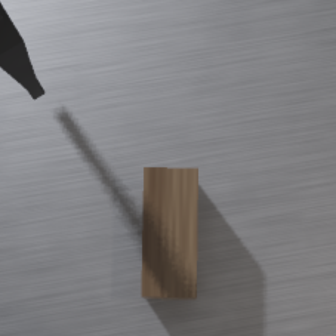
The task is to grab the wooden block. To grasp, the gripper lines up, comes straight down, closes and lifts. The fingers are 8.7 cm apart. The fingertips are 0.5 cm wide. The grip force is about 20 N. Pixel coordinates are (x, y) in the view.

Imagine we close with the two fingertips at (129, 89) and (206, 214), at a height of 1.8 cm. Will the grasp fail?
Yes.
